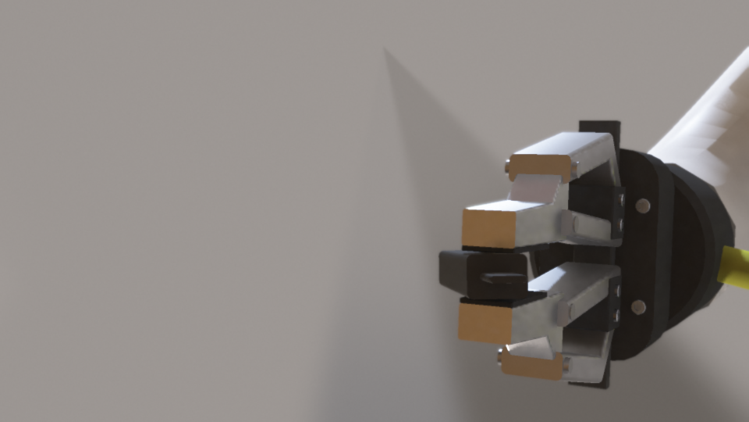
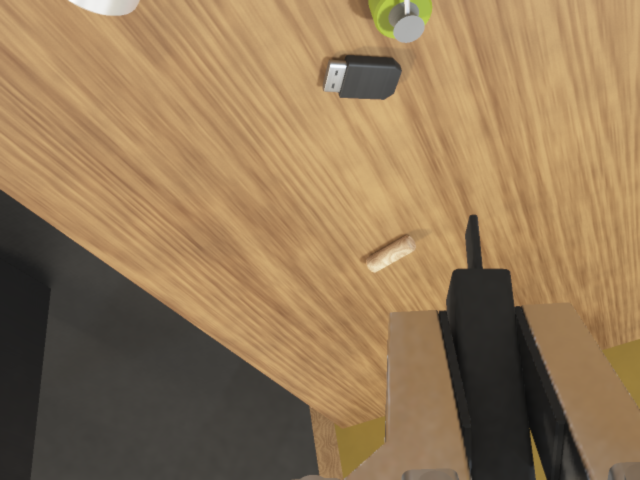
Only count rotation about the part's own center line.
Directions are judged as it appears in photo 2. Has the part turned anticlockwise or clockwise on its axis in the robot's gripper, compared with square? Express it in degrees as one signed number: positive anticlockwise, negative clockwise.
-2.8
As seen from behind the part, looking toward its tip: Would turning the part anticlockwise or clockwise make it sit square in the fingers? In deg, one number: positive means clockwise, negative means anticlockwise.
-2.8
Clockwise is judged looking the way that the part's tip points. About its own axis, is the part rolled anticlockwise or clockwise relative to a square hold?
clockwise
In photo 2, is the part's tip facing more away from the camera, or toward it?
away
